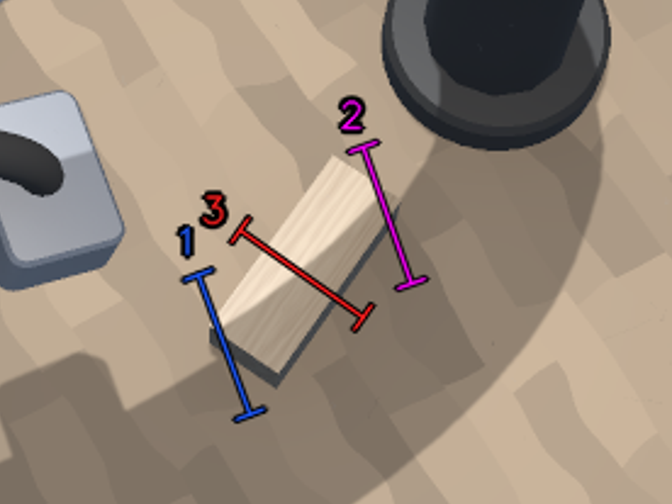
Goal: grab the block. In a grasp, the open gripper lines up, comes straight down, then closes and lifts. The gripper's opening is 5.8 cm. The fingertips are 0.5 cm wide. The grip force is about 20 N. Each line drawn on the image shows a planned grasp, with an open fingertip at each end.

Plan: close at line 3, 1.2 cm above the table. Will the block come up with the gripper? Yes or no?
Yes
